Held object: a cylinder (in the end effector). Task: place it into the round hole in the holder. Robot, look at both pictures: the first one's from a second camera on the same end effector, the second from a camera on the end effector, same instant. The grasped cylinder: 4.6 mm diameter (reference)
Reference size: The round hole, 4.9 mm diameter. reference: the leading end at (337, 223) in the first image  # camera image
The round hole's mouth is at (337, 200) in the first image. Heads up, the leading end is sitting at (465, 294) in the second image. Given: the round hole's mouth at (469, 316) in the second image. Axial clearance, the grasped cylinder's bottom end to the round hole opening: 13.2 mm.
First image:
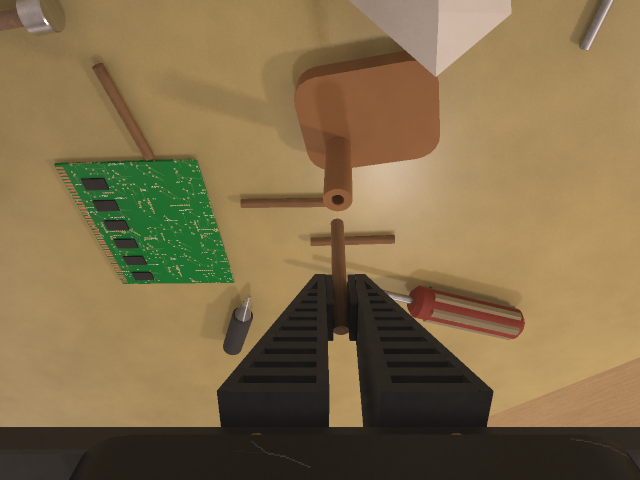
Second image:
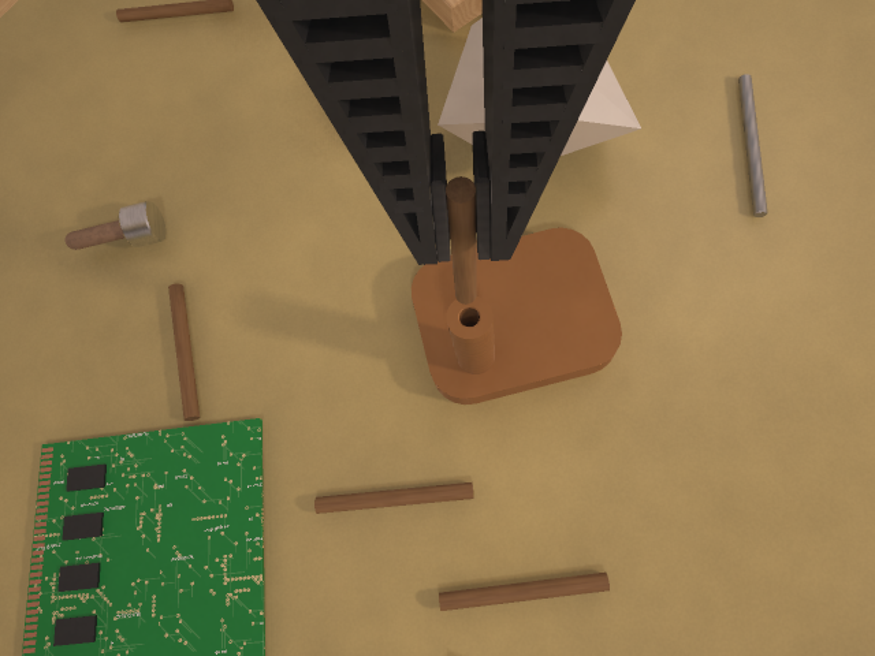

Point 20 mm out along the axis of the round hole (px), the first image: (336, 238)
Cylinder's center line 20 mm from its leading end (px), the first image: (338, 265)
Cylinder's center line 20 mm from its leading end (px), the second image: (464, 257)
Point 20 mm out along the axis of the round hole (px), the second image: (464, 285)
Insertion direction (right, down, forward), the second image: [0.10, 0.31, 0.95]
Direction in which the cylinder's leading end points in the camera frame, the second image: [0.06, 0.31, 0.95]
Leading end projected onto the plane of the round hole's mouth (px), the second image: (469, 314)
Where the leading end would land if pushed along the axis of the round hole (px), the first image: (337, 199)

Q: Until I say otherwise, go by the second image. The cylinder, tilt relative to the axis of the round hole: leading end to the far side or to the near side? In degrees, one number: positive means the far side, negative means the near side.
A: 0.5

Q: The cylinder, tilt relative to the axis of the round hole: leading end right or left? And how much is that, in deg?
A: 2.3° left

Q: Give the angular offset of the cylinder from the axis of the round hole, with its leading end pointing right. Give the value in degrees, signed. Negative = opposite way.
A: -2.3

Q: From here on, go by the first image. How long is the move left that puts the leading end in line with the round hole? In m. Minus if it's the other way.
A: 0.0000
